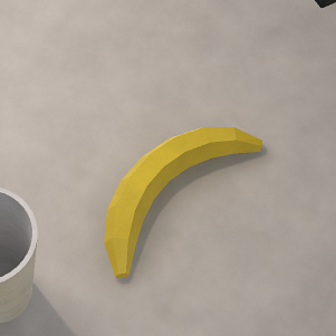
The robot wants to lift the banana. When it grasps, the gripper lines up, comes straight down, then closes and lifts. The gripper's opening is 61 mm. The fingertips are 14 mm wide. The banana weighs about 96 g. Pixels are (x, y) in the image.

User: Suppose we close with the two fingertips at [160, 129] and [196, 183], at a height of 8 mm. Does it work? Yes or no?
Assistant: Yes
